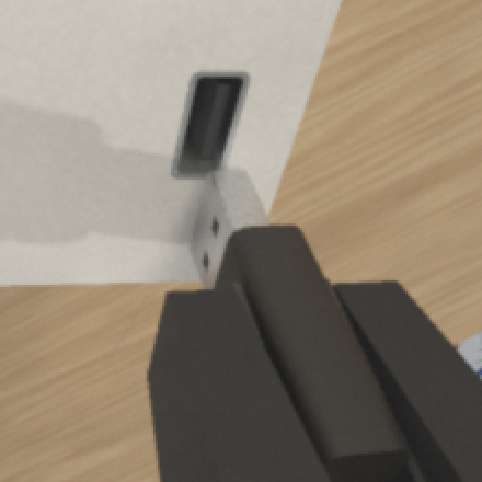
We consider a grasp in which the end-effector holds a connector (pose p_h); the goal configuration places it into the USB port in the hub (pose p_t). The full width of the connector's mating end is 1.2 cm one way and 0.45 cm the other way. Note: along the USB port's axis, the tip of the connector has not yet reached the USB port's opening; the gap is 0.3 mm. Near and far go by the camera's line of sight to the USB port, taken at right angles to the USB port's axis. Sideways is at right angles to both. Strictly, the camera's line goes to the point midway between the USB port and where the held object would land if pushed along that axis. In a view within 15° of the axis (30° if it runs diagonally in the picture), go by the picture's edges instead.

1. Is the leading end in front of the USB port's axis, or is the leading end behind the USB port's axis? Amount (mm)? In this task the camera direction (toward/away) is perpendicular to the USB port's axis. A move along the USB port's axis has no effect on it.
Behind, 11.6 mm
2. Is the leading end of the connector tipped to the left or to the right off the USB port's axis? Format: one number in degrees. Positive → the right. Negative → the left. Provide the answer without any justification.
-3
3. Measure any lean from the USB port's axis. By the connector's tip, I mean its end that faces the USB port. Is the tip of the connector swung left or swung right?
It's swung left.
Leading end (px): (216, 209)
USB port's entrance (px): (208, 128)
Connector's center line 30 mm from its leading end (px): (303, 423)
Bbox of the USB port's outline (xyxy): [175, 76, 244, 174]
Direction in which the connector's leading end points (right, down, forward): [-0.13, -0.74, 0.66]
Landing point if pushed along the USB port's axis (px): (215, 208)
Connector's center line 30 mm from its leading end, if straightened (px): (287, 425)
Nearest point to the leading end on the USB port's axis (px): (209, 129)
